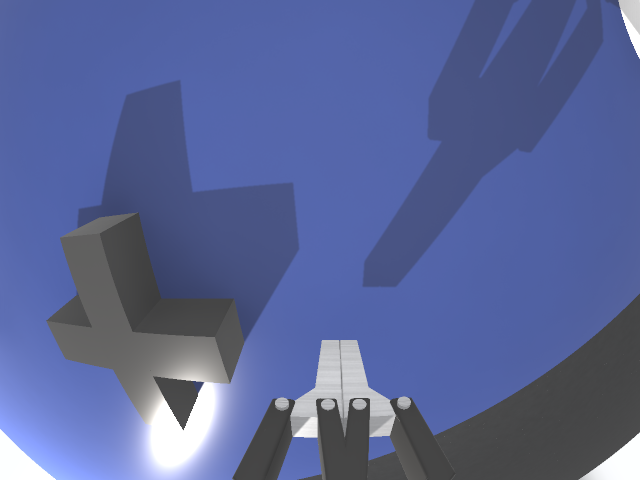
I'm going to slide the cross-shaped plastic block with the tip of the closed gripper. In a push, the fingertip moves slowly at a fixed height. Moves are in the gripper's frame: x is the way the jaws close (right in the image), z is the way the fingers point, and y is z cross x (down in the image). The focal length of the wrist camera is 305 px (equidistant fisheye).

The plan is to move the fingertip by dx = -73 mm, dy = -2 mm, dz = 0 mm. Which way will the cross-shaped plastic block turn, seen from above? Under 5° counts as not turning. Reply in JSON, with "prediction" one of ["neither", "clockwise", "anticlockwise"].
{"prediction": "neither"}

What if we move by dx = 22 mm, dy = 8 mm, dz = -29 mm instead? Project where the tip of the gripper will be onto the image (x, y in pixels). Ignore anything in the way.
(396, 410)
